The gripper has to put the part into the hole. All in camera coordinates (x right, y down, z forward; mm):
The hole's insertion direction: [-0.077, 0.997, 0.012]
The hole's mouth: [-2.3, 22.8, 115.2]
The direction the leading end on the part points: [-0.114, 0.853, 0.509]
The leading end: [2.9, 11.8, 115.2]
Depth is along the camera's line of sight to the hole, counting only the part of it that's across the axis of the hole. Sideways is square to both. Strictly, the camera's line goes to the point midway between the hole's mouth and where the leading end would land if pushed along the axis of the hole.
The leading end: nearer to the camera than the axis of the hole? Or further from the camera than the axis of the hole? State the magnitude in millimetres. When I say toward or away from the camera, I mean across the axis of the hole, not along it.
Further, 0.3 mm
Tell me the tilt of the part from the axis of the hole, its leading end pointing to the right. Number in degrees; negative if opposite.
-3
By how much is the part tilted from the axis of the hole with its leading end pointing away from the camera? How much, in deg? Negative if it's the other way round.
+30
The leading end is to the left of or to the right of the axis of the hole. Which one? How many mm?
Right, 4.3 mm
